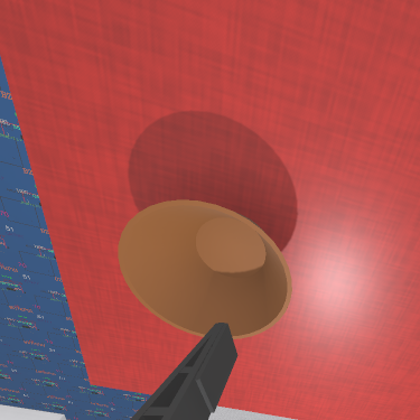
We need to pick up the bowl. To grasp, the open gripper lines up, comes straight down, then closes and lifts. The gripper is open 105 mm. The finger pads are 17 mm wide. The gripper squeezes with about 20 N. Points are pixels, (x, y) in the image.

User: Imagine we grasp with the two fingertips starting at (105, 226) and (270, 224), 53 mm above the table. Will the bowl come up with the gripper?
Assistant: No
